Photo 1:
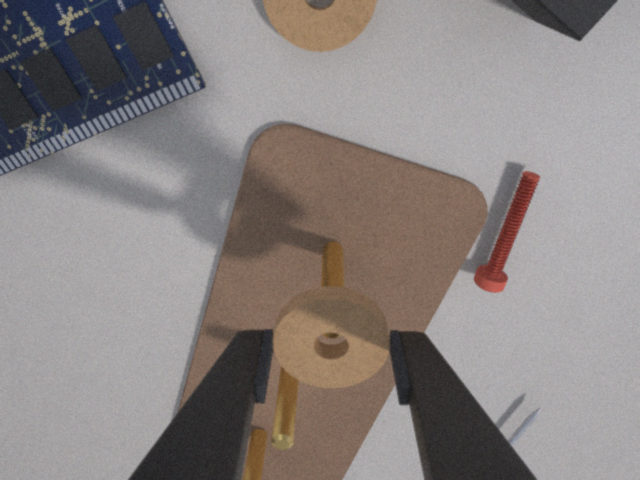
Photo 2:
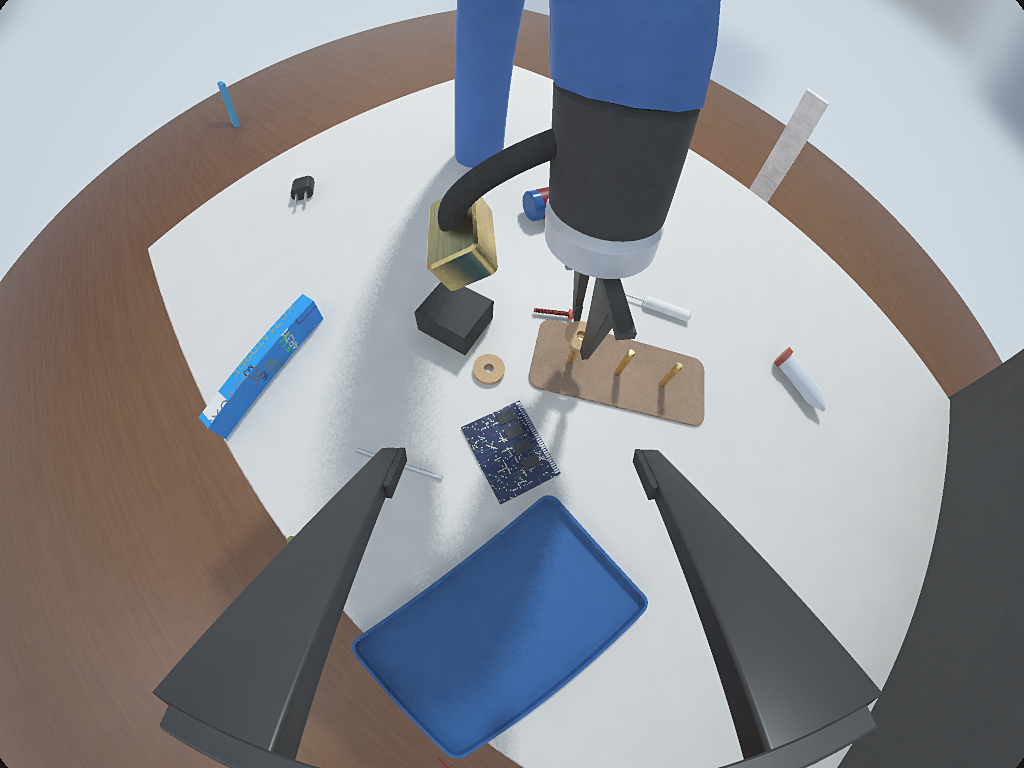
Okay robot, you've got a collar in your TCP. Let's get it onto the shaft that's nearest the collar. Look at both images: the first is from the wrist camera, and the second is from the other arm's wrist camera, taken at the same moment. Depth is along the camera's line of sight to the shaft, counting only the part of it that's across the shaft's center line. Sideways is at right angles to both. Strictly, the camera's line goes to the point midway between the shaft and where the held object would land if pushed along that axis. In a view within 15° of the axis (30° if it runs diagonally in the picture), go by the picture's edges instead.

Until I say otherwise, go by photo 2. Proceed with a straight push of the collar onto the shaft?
Yes. It's lined up and straight, so guide it straight on.
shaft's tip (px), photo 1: [331, 331]
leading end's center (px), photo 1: [331, 331]
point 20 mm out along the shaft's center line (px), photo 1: [331, 394]
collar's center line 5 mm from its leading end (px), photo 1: [331, 345]
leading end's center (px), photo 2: [580, 338]
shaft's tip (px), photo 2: [580, 338]
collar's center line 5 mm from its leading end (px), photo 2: [581, 335]
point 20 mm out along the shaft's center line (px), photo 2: [586, 324]
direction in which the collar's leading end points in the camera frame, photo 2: [-0.08, 0.42, 0.90]
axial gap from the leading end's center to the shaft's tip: 0 mm
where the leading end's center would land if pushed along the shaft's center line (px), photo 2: [580, 338]
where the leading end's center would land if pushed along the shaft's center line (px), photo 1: [331, 331]
